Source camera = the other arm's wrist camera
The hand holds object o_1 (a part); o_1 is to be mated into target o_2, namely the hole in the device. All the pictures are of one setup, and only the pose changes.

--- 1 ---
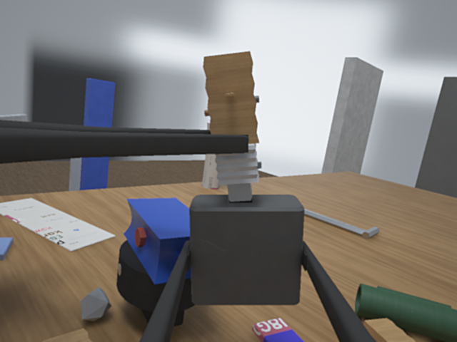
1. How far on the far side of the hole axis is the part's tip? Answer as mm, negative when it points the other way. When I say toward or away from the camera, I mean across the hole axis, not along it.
-1.9

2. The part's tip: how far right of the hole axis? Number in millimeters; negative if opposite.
+0.1

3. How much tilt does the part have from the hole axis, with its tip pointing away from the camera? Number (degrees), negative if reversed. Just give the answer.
-1.5

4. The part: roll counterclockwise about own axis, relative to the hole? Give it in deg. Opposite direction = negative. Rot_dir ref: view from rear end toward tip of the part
-5.9
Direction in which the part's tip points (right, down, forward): [0.10, 0.98, 0.18]

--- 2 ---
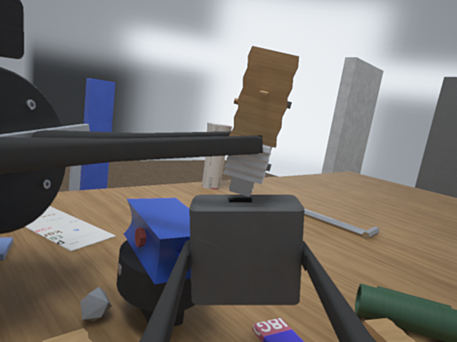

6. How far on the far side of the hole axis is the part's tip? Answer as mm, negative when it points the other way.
+1.6

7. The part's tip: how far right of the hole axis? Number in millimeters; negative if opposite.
-0.1

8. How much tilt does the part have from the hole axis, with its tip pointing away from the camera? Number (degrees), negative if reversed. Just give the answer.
+6.0

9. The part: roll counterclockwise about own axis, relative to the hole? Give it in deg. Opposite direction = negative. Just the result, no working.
-11.7
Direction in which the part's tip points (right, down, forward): [-0.22, 0.92, 0.31]

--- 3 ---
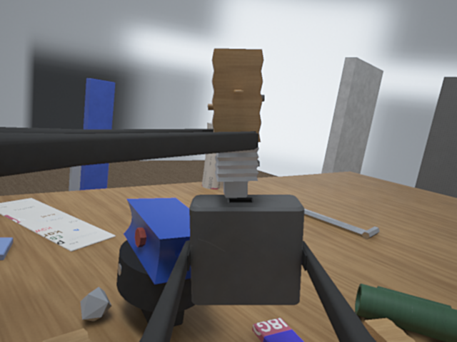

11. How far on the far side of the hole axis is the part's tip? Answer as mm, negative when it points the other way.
-0.8

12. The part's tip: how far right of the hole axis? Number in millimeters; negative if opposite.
-2.2

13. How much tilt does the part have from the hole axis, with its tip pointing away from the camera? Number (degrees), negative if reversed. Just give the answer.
+2.9

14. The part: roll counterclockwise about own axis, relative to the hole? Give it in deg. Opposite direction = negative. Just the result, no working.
+6.1
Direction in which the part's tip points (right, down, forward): [-0.01, 0.97, 0.26]

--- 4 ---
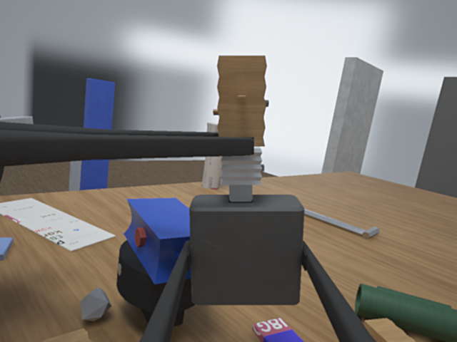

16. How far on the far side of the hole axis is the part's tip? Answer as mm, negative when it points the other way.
0.0

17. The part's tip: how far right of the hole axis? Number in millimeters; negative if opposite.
0.0

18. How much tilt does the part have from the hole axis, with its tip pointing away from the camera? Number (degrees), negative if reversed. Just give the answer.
0.0

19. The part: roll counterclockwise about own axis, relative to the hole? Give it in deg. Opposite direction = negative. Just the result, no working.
0.0
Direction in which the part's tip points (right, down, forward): [0.00, 0.98, 0.21]

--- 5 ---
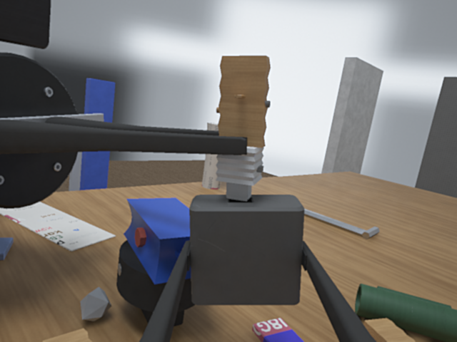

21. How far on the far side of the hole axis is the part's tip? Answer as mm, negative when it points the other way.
+1.7

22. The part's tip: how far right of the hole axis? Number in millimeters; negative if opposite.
-0.8

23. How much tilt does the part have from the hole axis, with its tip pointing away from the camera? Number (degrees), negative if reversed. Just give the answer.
+0.7

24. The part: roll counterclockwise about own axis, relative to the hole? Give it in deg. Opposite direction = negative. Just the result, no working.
-20.0
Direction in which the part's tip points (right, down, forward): [-0.04, 0.97, 0.23]

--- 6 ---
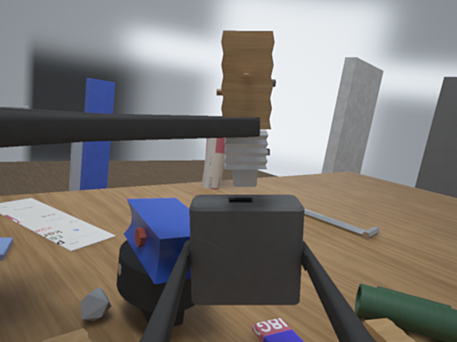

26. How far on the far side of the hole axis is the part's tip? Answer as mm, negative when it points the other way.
-4.2

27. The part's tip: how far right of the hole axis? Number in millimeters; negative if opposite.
+1.6

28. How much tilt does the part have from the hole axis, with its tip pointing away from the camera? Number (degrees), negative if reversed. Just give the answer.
+2.4

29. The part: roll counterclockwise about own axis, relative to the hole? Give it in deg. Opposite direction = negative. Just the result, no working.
-0.1
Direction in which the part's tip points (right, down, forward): [-0.01, 0.97, 0.25]

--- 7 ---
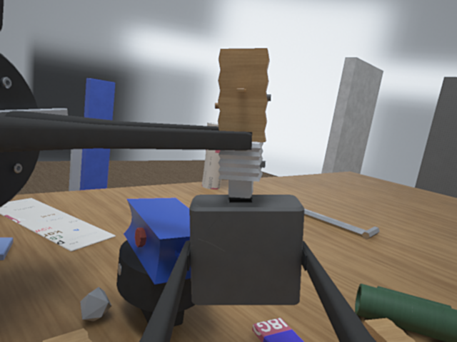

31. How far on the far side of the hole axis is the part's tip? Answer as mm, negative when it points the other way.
-1.8

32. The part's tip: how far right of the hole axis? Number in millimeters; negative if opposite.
+0.1

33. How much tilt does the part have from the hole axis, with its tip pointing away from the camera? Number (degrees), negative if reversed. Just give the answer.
-0.1

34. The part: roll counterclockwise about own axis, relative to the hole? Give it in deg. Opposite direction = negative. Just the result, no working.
-11.2
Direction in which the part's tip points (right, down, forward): [-0.02, 0.98, 0.21]

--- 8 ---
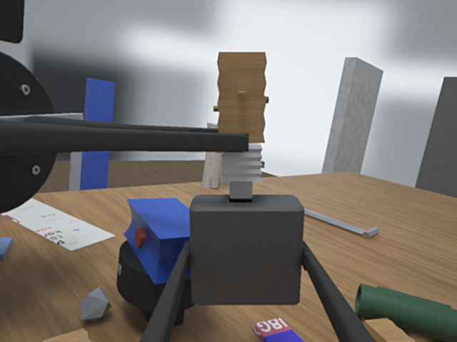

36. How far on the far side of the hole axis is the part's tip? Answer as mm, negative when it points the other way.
0.0

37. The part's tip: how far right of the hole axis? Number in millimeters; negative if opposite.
0.0

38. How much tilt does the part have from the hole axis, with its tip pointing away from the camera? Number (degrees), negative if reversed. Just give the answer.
-0.4

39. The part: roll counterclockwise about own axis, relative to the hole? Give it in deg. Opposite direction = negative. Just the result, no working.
0.0
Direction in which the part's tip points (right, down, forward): [0.00, 0.98, 0.21]
